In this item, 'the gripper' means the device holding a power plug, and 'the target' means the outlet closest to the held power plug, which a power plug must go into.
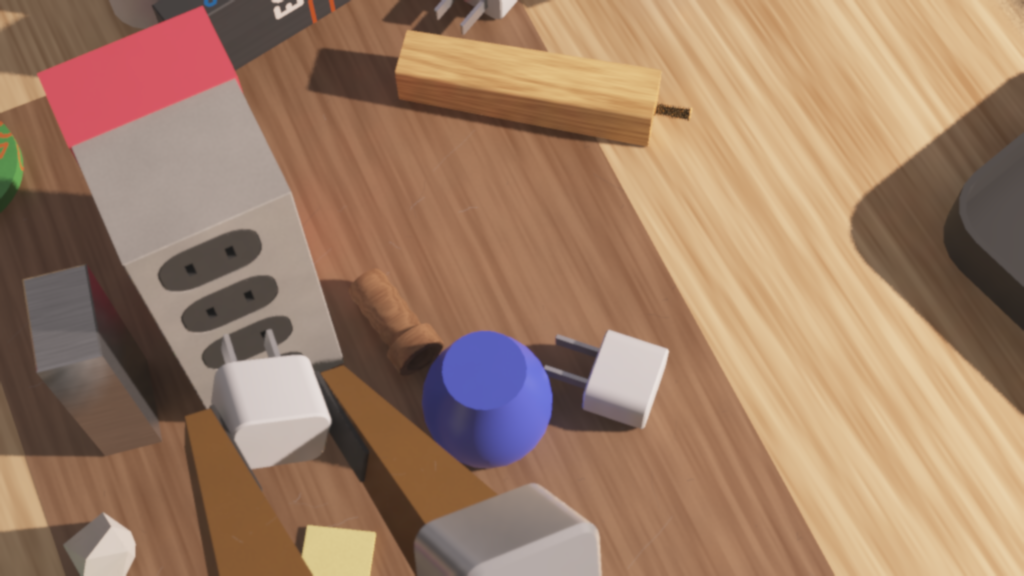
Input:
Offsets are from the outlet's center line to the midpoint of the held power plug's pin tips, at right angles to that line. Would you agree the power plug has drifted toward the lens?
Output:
No
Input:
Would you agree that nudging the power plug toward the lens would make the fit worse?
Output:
No
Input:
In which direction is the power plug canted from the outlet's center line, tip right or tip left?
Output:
right
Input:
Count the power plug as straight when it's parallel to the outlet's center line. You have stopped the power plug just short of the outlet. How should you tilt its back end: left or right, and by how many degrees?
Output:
Right, 5°
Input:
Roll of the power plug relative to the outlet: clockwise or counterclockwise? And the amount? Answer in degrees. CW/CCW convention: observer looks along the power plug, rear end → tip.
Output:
clockwise, 21°
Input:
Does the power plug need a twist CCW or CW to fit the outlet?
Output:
It needs a 21° twist CCW.
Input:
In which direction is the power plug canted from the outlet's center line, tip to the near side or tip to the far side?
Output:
far side
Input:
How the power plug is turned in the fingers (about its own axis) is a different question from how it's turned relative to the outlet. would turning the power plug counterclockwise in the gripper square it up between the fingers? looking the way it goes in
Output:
yes
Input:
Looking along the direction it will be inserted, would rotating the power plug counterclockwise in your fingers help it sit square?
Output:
Yes
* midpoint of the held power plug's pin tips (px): [246, 338]
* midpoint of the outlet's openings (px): [210, 261]
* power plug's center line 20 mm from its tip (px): [262, 389]
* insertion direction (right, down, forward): [-0.44, -0.81, 0.38]
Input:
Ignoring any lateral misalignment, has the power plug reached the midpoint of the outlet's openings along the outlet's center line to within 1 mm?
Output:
no
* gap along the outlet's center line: 26.5 mm
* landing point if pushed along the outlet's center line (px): [212, 264]
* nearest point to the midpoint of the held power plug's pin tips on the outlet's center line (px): [244, 335]
